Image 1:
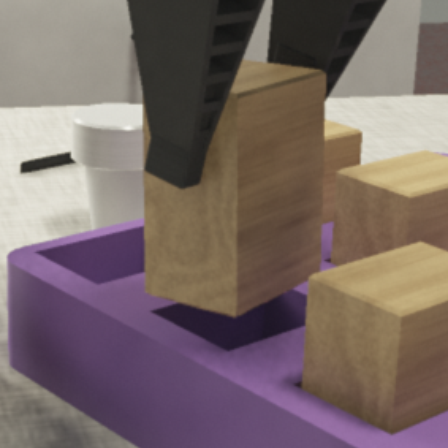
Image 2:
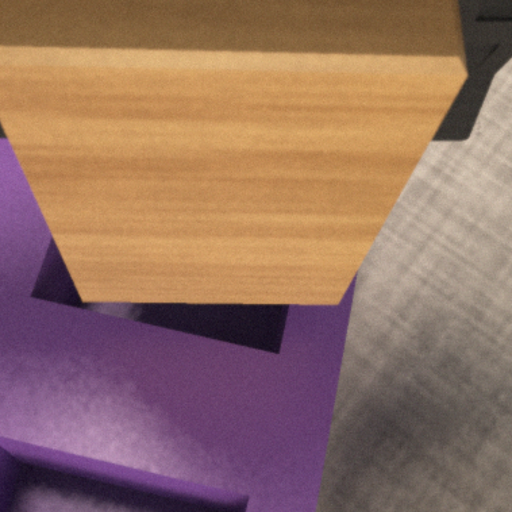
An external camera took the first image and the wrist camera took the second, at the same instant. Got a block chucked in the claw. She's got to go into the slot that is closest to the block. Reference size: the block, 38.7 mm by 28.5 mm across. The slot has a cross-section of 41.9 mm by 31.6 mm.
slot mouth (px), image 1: (248, 311)
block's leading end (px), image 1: (234, 286)
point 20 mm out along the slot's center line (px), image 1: (251, 241)
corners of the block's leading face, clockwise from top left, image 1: (150, 295), (234, 258), (315, 277), (235, 317)
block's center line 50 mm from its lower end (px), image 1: (236, 97)
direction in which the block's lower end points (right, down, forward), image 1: [-0.01, 0.95, 0.30]
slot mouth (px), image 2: (177, 241)
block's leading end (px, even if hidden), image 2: (211, 221)
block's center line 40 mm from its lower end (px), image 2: (218, 48)
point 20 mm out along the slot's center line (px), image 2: (175, 177)
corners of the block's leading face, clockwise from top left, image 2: (99, 146), (322, 150), (330, 300), (90, 298)
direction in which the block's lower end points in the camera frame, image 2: [-0.03, 0.31, 0.95]
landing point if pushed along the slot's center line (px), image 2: (210, 246)
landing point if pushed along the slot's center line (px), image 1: (233, 317)
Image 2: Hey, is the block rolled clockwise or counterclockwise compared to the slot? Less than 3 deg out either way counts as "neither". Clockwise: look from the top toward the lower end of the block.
counterclockwise
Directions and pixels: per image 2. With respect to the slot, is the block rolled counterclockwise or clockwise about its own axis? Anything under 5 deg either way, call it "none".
counterclockwise
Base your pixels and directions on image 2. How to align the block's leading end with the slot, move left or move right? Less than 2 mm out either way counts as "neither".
left
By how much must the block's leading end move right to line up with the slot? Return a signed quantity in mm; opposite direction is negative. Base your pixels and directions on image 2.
-5.6
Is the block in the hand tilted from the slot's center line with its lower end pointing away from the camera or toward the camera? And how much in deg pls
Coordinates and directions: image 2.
away, 3 deg
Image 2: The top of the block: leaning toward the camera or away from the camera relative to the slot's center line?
toward
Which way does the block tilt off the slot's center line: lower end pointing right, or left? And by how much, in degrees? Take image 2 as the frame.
right, 1 deg
